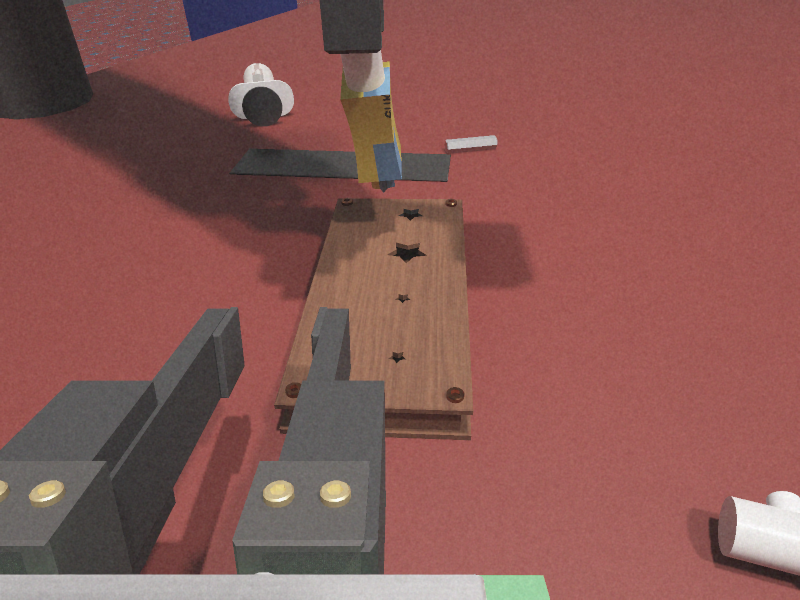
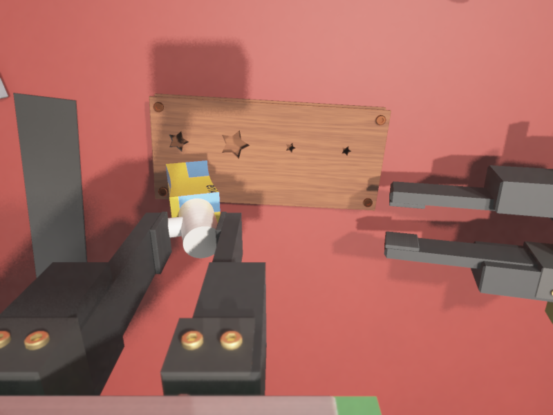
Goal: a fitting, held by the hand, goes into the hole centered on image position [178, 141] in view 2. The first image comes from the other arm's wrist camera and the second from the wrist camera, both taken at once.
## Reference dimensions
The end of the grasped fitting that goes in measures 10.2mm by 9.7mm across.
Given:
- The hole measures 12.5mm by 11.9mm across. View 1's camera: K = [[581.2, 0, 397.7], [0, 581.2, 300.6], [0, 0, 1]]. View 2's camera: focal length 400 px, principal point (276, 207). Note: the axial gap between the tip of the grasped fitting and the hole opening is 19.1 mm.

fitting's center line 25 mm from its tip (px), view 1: (375, 139)
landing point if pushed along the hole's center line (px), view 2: (192, 160)
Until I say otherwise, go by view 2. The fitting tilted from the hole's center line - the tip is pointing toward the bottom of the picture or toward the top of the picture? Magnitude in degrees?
5° up
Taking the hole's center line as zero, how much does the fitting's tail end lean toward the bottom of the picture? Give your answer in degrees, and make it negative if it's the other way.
5
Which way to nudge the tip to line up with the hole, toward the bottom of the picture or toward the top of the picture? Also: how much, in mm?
11.9 mm up
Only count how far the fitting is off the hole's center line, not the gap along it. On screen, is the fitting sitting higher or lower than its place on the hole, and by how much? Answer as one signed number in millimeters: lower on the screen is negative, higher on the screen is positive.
-11.9 mm
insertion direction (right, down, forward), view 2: [0.00, -0.38, 0.93]
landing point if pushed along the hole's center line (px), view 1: (385, 222)
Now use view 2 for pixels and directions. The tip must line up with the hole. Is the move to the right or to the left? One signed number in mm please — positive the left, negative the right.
7.8
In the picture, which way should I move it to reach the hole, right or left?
left
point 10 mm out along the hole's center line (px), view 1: (410, 195)
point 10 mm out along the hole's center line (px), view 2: (174, 145)
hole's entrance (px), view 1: (410, 213)
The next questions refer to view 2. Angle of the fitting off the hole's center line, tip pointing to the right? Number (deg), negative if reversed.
-16
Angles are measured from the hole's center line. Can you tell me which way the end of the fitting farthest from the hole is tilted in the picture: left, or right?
Right
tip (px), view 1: (383, 185)
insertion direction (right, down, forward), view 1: [0.02, 0.79, 0.61]
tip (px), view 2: (186, 170)
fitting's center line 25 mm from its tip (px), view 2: (190, 188)
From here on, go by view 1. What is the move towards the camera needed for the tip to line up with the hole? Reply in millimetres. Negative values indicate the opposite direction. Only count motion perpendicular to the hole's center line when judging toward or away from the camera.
-7.6
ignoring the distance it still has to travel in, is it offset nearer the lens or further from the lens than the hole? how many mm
nearer the lens, 7.6 mm
